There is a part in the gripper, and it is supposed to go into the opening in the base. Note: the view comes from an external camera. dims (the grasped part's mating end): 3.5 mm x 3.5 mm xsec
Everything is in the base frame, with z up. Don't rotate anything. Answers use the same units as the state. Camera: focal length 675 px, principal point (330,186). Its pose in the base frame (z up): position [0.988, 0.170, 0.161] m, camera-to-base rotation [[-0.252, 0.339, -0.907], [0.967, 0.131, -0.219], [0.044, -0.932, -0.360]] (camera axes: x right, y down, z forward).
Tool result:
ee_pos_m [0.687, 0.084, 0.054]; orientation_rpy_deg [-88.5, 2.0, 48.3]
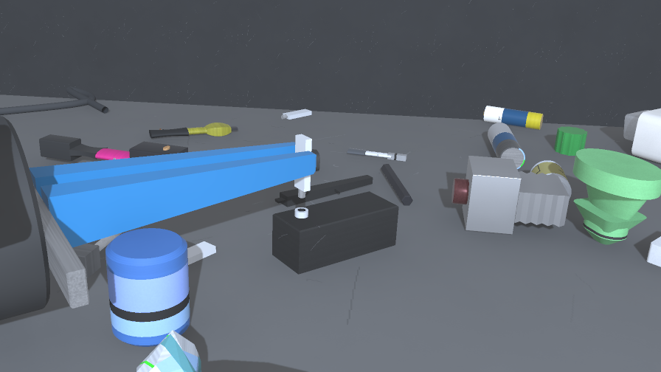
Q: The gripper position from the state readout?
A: [0.687, 0.084, 0.054]

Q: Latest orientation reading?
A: [-88.5, 2.0, 48.3]
